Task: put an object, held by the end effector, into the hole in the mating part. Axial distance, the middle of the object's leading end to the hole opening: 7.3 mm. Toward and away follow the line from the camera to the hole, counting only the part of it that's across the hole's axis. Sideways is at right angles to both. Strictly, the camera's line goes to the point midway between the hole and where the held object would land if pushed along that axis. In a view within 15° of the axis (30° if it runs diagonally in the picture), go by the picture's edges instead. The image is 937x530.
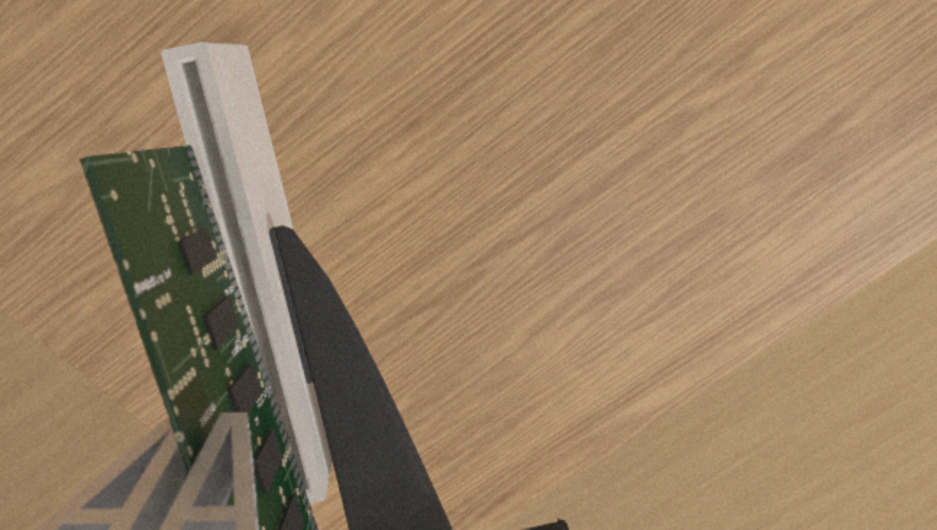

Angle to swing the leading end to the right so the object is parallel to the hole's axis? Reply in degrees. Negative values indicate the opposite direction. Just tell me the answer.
-4
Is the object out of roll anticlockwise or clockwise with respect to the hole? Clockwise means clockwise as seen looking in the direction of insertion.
Anticlockwise
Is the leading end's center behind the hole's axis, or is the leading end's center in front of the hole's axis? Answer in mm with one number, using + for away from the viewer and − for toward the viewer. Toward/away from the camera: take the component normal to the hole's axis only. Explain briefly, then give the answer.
Leading end at [261, 368], hole at [247, 288]
Gap along the axis ≈ 7.3 mm
Pushed straight in, it lands at [268, 354]
Its miss has a component of 49.3 px away from the viewer
Scale that way ≈ 4.38 px/mm
Offset = 49.3 / 4.38 = 11.3 mm
Final answer: 11.3
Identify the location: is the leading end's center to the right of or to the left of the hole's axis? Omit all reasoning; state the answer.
Right
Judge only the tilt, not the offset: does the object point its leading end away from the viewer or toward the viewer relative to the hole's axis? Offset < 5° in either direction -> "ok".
ok
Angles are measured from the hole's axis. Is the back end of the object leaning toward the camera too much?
Yes
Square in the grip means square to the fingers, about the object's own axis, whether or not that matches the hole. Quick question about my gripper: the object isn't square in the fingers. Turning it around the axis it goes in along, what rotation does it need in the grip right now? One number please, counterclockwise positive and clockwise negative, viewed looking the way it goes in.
-16°
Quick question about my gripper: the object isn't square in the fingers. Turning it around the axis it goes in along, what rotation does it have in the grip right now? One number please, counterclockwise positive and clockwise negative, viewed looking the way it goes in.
16°
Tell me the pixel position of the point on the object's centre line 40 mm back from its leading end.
[200, 454]
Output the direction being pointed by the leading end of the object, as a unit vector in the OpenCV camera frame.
[-0.02, -0.09, 1.00]
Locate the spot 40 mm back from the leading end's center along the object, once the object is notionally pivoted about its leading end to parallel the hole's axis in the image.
[211, 473]
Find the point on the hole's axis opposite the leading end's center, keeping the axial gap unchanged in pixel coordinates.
[240, 299]
